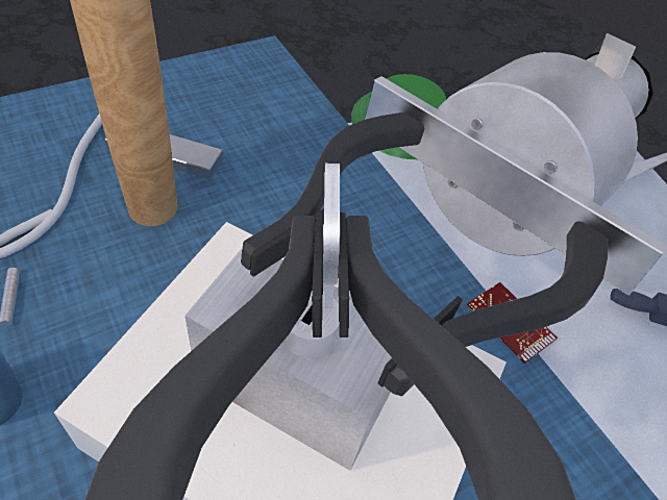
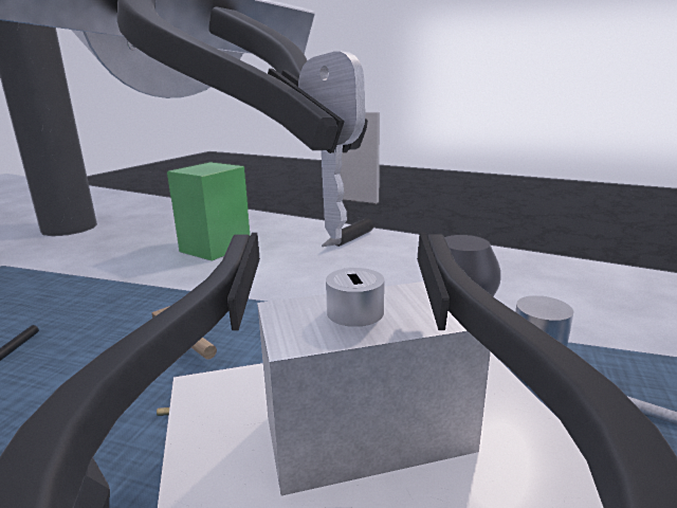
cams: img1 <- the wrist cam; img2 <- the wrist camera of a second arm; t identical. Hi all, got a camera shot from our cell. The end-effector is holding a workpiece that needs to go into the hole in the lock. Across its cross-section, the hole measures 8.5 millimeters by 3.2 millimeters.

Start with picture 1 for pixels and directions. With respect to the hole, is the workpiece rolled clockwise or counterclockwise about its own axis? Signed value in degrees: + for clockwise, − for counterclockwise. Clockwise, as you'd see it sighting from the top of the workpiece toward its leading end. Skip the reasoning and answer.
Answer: -28
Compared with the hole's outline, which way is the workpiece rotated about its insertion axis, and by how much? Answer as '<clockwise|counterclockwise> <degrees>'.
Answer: counterclockwise 28
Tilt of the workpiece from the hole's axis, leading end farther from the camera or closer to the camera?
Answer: farther
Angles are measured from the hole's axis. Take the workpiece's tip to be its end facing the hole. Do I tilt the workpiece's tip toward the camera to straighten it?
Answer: Yes.
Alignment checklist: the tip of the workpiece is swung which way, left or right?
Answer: right
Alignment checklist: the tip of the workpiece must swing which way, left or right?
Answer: left
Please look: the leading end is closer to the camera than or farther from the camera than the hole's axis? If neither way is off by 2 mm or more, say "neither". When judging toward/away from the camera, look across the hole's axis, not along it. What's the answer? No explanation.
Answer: closer
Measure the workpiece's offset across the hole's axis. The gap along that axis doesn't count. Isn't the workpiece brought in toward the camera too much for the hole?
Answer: Yes
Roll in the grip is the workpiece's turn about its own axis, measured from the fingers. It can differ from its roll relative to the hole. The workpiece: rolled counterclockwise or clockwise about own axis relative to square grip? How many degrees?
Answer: 1° clockwise
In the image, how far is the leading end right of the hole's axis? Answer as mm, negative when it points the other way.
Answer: +4.5
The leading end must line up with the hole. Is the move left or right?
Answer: left
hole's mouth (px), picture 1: [311, 313]
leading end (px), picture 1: [328, 300]
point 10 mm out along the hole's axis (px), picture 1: [314, 296]
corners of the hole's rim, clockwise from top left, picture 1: [314, 301], [322, 305], [309, 325], [300, 320]
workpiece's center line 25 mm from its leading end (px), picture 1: [330, 258]
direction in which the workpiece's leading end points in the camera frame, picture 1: [-0.02, 0.52, 0.85]
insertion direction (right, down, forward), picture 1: [-0.10, 0.62, 0.78]
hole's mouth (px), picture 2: [355, 279]
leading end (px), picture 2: [336, 237]
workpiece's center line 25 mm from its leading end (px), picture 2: [332, 156]
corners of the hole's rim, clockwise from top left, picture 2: [346, 274], [356, 273], [363, 283], [353, 284]
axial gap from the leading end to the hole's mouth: 14.1 mm
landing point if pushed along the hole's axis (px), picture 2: [337, 279]
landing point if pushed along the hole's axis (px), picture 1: [324, 324]
